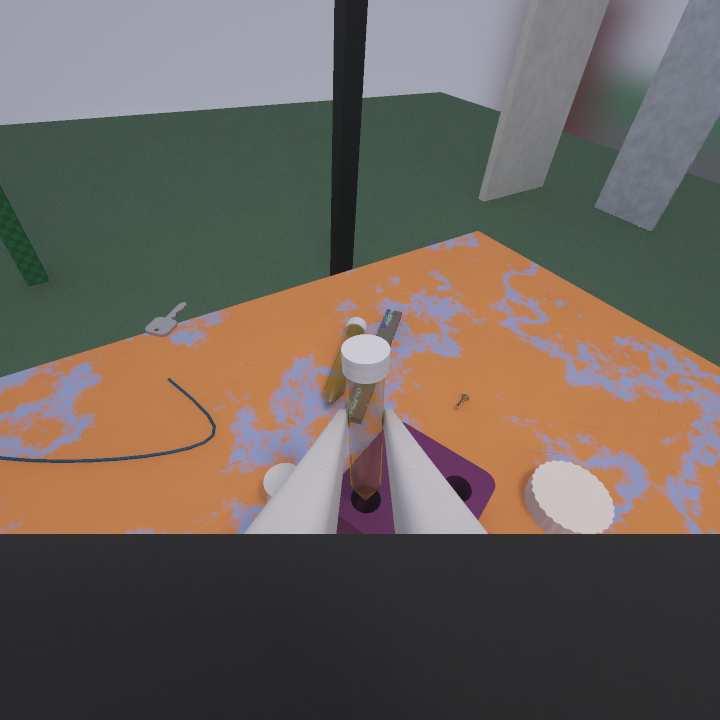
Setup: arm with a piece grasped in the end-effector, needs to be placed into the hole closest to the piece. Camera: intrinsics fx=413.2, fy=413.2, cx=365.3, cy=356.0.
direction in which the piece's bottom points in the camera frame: [0.00, 0.78, 0.62]
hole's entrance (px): [365, 498]

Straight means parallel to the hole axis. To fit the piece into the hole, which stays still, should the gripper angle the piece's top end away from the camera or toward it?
Angle the top end 4 degrees toward the camera.

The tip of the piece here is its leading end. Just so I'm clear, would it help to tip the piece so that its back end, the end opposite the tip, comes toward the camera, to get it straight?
Yes

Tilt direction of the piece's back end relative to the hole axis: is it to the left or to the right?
left

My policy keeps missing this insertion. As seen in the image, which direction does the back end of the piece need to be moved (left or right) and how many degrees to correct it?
Right, 5 degrees
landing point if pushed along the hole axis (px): [365, 498]
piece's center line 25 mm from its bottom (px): [365, 468]
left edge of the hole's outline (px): [350, 496]
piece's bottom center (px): [365, 496]

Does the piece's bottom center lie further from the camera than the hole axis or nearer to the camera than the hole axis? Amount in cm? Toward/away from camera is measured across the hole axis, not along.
0.01 cm nearer

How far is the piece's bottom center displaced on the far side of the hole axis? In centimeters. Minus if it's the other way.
-0.01
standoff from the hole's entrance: 0.25 cm
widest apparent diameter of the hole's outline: 30 px
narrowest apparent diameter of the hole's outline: 28 px

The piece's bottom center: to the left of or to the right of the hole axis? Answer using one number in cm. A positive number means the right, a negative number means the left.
-0.03
